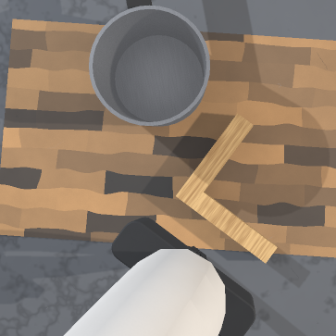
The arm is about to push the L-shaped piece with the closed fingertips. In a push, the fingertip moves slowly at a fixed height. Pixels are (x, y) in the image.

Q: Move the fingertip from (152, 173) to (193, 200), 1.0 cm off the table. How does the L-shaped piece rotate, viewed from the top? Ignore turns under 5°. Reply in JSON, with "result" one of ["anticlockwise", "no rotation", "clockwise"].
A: {"result": "anticlockwise"}
